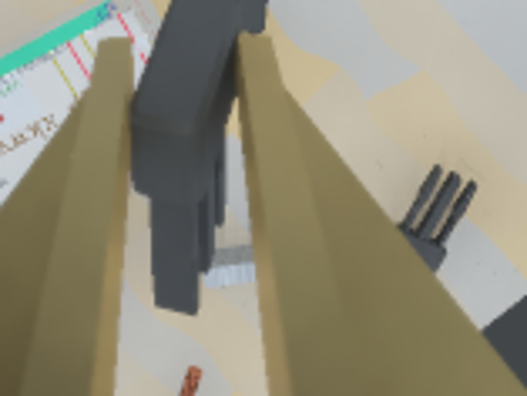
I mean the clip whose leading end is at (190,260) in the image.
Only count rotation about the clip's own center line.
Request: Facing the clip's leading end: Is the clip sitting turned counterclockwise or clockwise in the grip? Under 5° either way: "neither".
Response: counterclockwise

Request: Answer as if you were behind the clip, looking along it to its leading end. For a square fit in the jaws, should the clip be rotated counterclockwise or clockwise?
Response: counterclockwise

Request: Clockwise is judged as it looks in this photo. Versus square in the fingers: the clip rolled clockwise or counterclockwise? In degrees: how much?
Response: 16° clockwise
